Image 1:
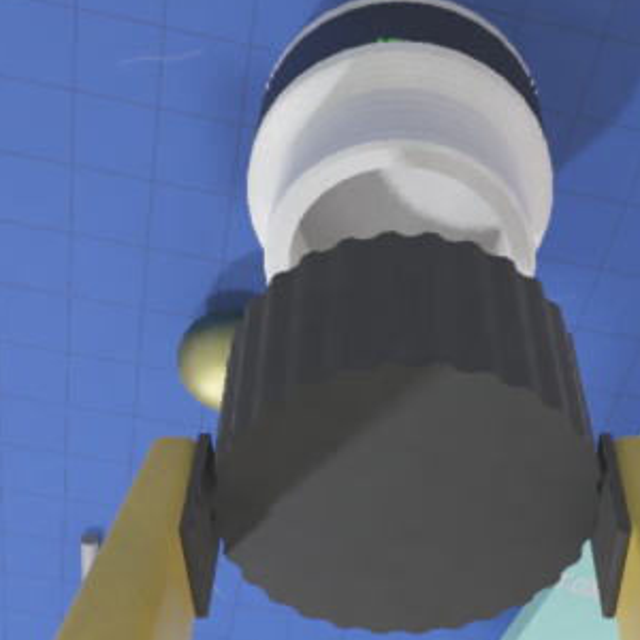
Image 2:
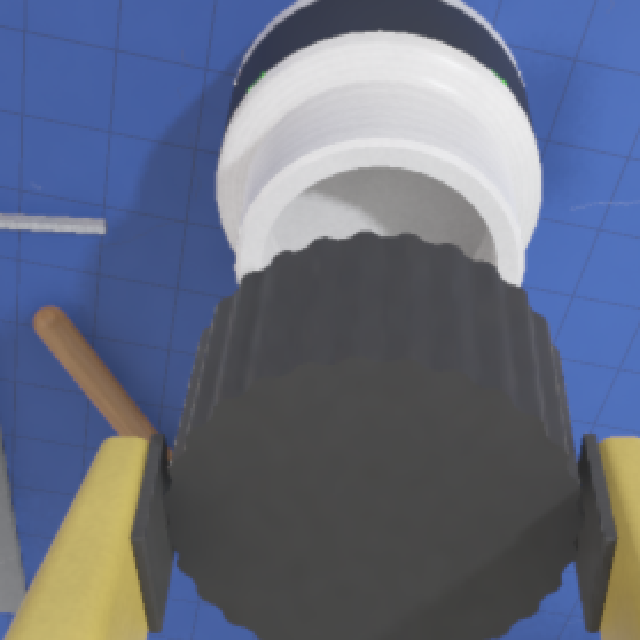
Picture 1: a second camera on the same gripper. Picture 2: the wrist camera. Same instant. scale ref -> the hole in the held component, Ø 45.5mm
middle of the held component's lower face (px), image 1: (401, 379)
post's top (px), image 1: (399, 269)
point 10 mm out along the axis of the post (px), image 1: (399, 304)
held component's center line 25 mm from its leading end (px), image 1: (406, 508)
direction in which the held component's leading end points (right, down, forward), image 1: [-0.03, -0.70, 0.71]
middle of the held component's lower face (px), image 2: (377, 394)
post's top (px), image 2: (379, 273)
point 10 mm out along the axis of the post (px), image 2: (379, 312)
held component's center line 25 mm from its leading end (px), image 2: (372, 522)
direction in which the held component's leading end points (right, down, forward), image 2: [0.03, -0.65, 0.76]
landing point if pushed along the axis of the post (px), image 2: (377, 274)
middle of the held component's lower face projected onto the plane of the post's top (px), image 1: (402, 268)

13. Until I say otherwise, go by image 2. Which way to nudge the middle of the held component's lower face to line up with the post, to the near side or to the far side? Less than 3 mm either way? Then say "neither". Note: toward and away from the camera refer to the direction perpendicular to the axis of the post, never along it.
neither

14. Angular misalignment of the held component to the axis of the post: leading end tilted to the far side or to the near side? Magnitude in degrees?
far side, 2°
